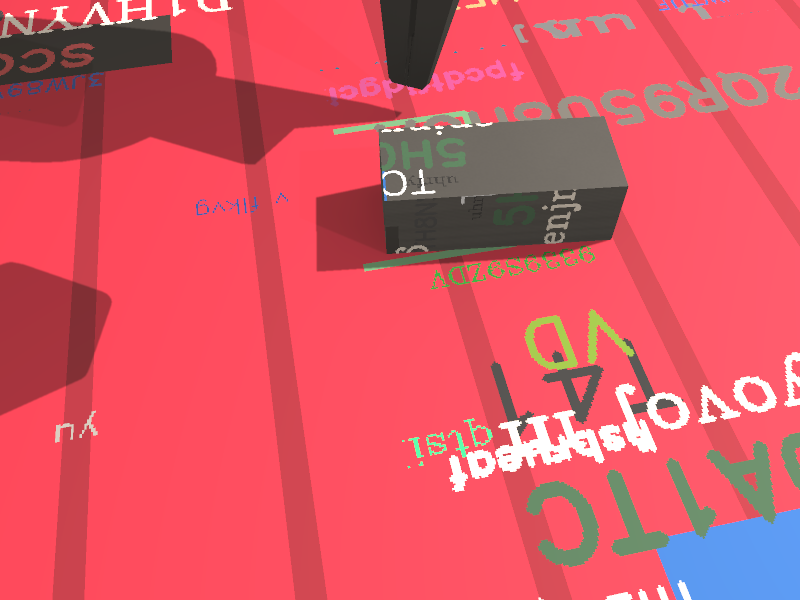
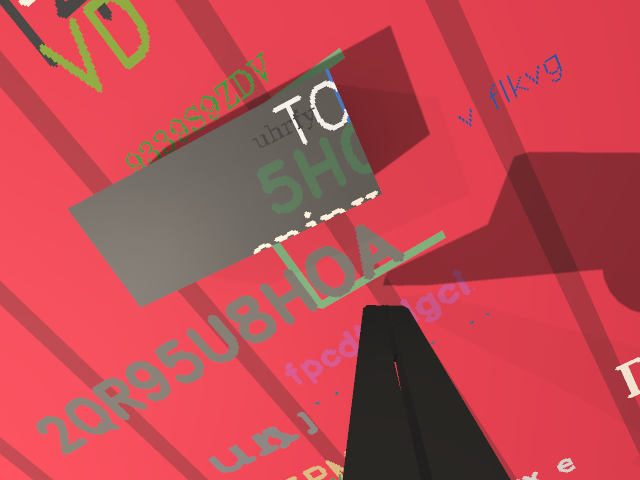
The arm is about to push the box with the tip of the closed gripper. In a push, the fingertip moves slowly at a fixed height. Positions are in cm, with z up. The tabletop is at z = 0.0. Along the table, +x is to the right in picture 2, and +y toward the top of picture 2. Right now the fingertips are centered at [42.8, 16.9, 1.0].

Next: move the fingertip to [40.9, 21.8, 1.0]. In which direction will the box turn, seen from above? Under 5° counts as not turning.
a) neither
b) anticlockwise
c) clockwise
b

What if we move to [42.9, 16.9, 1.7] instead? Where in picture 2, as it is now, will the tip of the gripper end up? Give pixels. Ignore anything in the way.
[391, 321]

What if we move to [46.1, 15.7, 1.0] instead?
[484, 341]

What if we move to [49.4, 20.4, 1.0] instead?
[629, 196]
